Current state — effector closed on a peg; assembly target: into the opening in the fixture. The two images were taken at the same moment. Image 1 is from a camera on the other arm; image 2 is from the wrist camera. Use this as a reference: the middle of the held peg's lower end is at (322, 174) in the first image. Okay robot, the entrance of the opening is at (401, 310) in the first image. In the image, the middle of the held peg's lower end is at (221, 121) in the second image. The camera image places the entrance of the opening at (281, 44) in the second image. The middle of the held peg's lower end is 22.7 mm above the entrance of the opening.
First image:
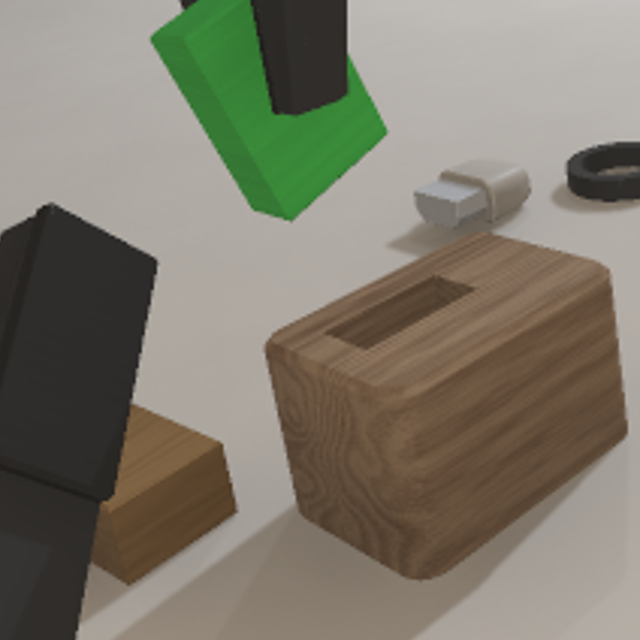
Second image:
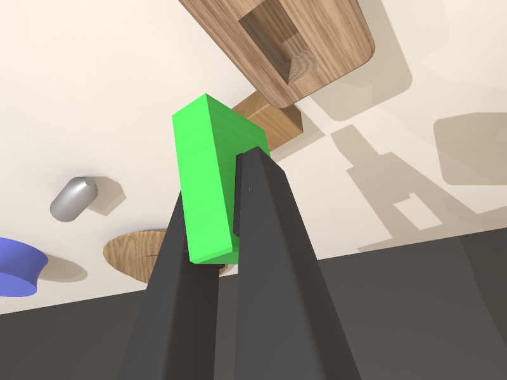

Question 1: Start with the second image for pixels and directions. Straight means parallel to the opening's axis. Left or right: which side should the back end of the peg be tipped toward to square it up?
Left
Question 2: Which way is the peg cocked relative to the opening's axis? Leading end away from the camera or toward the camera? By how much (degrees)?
toward, 16°
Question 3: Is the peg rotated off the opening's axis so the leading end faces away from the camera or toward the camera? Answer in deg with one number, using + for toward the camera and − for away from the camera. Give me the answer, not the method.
16
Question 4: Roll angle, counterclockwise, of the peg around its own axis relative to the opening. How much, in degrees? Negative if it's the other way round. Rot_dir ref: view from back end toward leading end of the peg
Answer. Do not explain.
0
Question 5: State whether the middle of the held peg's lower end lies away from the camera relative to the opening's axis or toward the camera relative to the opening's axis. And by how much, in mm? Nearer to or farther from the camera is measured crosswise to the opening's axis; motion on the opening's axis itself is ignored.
away, 10.4 mm
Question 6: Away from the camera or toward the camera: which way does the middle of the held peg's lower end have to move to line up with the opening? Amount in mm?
toward, 10.4 mm
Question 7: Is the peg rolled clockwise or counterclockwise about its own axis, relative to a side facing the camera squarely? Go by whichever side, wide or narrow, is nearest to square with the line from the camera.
counterclockwise
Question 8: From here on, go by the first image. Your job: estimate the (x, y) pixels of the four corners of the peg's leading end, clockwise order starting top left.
(259, 211), (350, 131), (384, 137), (292, 221)
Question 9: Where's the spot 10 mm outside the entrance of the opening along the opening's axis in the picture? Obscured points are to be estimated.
(393, 260)
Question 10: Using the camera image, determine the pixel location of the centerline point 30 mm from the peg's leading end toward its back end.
(250, 43)
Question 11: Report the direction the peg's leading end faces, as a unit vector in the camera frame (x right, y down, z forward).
[0.36, 0.79, 0.49]
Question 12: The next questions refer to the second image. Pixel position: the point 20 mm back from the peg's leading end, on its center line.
(233, 184)
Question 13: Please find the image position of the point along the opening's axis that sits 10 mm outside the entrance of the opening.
(283, 63)
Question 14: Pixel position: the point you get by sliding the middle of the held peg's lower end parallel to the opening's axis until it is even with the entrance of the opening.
(225, 74)
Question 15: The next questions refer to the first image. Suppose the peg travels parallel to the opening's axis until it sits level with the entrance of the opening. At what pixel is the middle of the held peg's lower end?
(343, 281)
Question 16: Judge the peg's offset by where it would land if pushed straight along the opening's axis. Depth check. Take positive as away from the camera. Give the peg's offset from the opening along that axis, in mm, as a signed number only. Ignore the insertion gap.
+18.1
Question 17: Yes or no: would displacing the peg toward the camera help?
Yes
